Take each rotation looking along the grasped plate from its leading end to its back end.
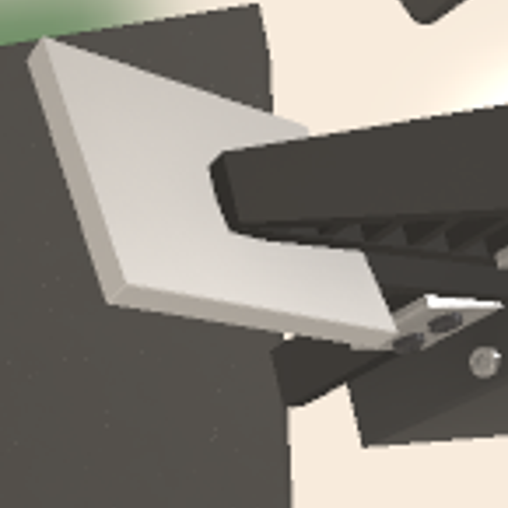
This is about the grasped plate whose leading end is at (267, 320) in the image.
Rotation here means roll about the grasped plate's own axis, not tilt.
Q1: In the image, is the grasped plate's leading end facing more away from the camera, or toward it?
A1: toward

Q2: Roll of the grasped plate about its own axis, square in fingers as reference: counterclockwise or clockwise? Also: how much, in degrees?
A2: clockwise, 9°
